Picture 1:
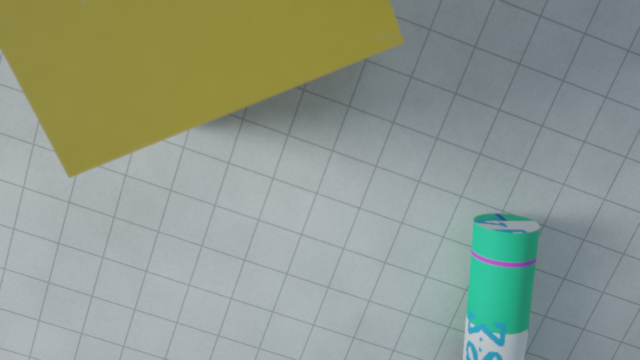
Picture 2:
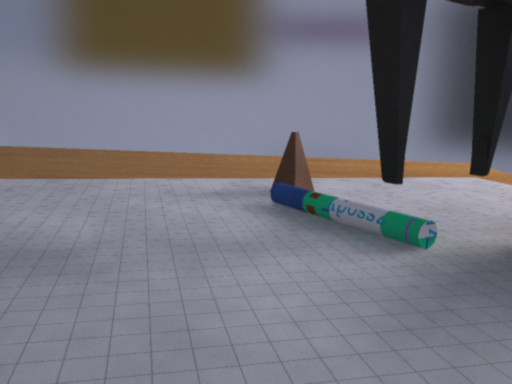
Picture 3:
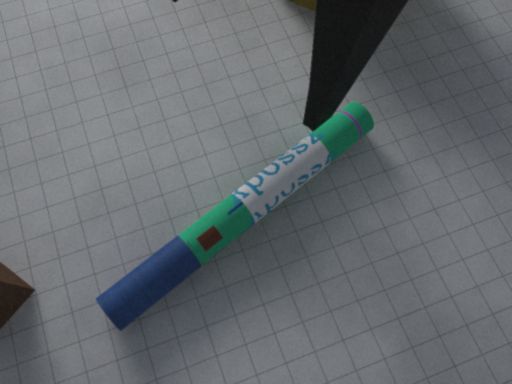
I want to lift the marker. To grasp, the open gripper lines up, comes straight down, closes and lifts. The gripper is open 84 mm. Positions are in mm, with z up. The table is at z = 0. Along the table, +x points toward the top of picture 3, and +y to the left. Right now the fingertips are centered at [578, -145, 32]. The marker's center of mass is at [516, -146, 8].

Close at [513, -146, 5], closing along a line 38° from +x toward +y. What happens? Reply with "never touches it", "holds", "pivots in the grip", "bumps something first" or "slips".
holds
